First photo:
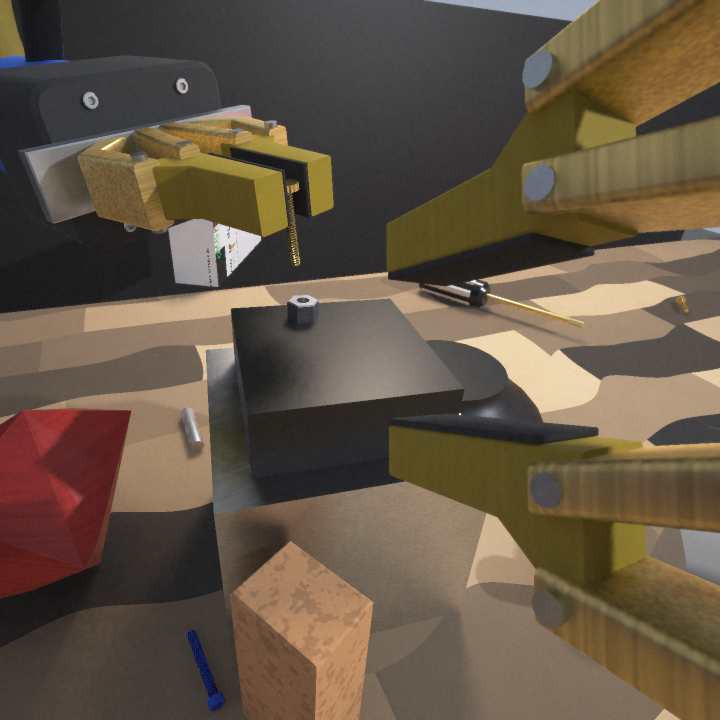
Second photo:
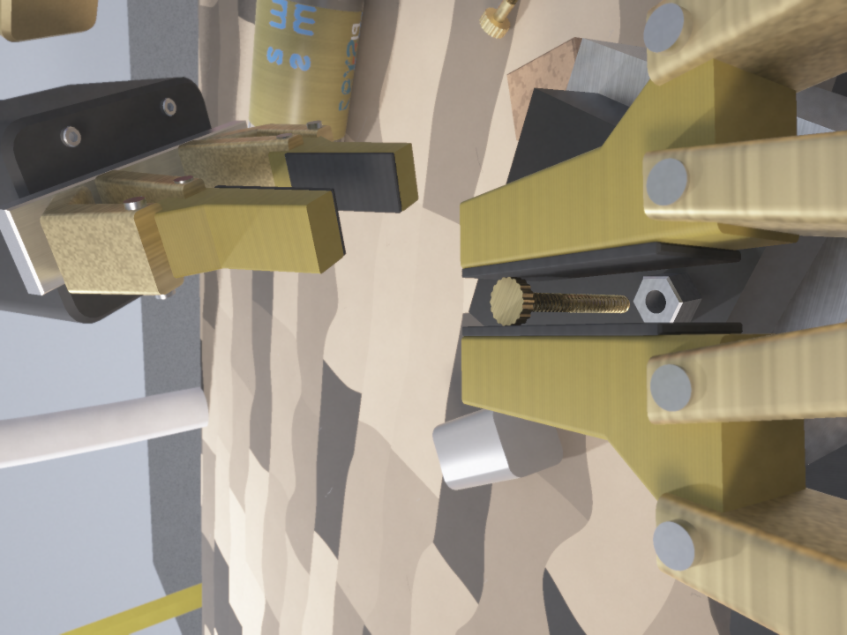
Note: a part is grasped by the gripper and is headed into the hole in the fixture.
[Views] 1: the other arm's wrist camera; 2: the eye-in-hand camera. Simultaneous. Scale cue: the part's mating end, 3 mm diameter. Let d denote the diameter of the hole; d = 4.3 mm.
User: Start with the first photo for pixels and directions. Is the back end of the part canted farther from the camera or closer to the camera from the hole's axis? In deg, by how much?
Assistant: closer, 6°
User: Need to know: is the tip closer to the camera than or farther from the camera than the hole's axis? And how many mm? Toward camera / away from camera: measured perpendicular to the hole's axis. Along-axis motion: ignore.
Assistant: farther, 1.1 mm
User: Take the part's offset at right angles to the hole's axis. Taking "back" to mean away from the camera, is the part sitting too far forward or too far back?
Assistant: too far back
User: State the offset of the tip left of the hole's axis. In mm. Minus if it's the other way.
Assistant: 2.4
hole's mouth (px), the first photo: [302, 300]
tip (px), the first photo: [295, 264]
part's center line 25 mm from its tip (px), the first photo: [286, 184]
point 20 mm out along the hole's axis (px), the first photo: [303, 240]
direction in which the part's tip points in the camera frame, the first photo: [0.03, 0.80, 0.60]
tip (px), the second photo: [623, 304]
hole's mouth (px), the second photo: [655, 301]
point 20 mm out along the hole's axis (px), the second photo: [579, 316]
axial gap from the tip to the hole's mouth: 12.0 mm
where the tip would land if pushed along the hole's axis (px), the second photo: [666, 295]
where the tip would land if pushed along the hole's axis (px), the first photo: [295, 298]
